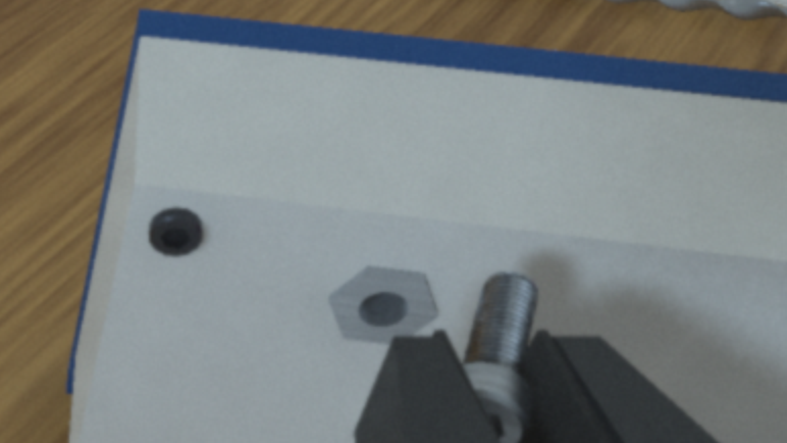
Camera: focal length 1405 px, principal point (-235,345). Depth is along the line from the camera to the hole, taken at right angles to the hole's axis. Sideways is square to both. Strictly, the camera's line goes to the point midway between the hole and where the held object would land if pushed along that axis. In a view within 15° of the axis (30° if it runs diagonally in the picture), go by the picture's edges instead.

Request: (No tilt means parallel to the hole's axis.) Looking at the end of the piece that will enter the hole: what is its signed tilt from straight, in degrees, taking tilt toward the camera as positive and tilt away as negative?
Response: -7°
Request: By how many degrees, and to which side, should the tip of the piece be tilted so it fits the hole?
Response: 15° to the left
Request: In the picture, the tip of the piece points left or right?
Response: right
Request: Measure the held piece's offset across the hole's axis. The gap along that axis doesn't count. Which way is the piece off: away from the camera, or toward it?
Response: toward
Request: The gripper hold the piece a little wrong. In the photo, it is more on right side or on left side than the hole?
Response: Right side
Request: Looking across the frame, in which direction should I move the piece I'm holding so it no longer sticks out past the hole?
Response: To the left.
